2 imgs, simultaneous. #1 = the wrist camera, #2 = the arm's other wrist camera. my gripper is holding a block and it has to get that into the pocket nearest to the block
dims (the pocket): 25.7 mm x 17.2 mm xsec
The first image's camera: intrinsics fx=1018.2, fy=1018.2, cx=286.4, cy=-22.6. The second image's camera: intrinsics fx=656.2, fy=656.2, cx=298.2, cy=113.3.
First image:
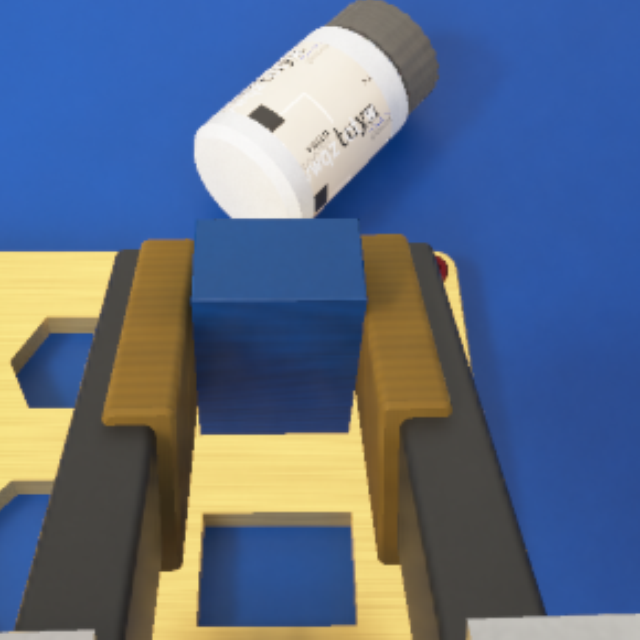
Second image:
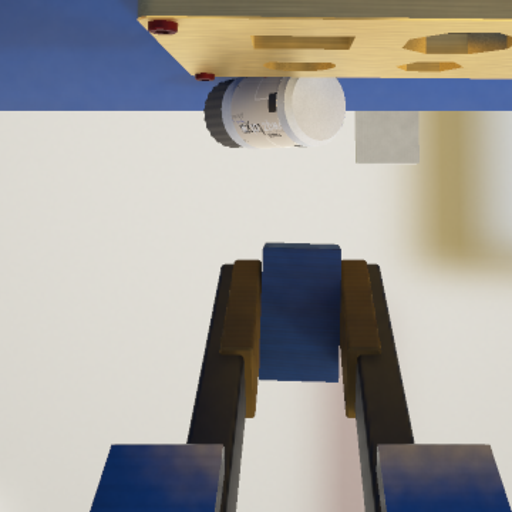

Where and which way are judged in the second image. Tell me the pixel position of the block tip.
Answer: [302, 245]
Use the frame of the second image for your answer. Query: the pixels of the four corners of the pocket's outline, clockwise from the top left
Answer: [250, 35], [355, 36], [349, 49], [253, 48]
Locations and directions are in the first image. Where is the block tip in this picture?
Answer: [273, 394]
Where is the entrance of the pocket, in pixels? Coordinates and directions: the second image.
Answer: [302, 42]
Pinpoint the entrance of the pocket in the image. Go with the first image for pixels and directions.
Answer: [277, 567]
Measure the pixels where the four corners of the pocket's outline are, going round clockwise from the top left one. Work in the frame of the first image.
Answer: [202, 512], [352, 512], [358, 626], [196, 626]
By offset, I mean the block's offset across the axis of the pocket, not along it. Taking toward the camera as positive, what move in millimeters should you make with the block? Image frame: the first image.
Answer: 3.3 mm
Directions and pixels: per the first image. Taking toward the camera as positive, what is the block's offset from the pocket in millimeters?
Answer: -3.3 mm
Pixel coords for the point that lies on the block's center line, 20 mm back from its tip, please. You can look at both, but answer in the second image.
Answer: [300, 326]
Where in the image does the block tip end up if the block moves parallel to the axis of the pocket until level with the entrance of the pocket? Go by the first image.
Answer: [275, 545]
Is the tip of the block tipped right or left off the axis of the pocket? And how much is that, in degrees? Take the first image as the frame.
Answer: left, 1°
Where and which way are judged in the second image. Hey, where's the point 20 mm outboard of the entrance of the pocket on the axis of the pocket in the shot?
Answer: [301, 120]
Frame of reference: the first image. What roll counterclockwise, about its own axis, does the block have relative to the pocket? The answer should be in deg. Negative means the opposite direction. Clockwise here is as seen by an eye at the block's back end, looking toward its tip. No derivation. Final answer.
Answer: 1
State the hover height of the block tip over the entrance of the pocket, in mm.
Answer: 51.6 mm
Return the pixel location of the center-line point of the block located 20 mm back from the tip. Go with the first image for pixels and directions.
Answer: [276, 313]
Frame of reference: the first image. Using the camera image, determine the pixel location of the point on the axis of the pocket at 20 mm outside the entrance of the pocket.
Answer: [276, 517]
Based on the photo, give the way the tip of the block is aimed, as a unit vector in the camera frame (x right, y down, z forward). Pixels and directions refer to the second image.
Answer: [0.03, -1.00, 0.09]
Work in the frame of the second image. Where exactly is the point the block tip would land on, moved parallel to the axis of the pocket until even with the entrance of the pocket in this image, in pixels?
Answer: [303, 45]
